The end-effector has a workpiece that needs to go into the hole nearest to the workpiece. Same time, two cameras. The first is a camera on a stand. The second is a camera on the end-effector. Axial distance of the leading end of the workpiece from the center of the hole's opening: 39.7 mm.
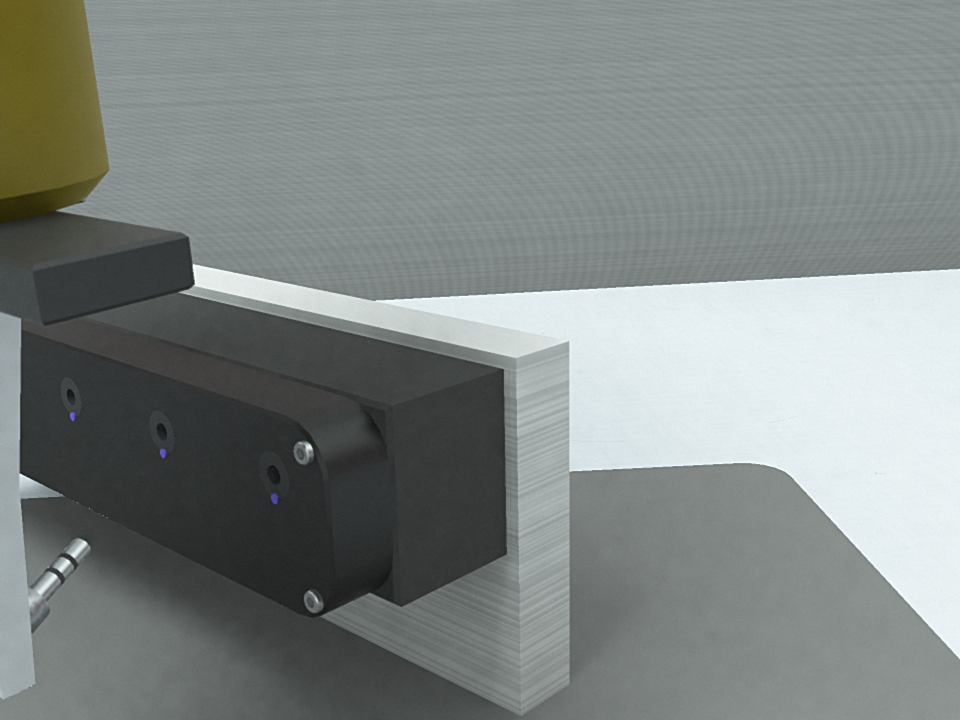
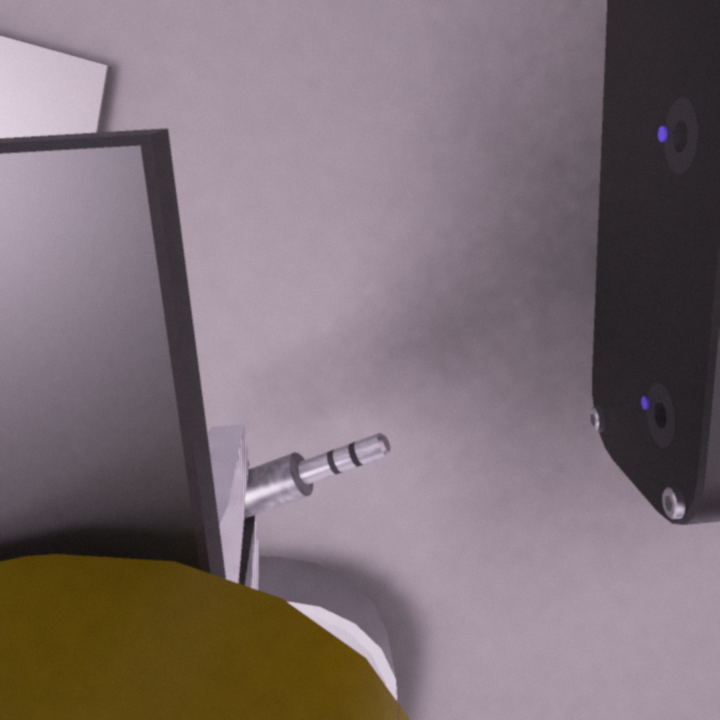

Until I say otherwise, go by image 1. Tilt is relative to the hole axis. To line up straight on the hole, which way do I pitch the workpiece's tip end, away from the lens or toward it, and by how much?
Toward the lens, 15°
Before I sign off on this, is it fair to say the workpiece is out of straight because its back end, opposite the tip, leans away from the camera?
No
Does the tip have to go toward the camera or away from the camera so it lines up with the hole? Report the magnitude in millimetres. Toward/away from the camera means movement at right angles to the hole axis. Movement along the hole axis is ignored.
1 mm away
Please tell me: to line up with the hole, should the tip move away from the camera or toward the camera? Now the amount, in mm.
1 mm away
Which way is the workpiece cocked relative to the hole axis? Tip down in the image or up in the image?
up
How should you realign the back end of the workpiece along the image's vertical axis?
Tilt it up
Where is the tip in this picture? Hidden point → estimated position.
(83,544)
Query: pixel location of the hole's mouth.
(274,474)
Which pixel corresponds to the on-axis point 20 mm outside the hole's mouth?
(183,506)
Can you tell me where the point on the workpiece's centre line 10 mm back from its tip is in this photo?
(46,585)
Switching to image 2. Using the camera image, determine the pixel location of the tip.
(386,443)
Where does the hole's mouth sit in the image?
(660,415)
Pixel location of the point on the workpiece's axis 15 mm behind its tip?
(295,476)
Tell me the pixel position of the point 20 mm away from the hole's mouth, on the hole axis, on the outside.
(524,427)
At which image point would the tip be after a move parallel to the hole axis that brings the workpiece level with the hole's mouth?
(659,418)
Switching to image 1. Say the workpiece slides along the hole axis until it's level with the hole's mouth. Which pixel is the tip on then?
(276,476)
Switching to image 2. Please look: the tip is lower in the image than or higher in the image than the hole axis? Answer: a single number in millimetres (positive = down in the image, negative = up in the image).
+1
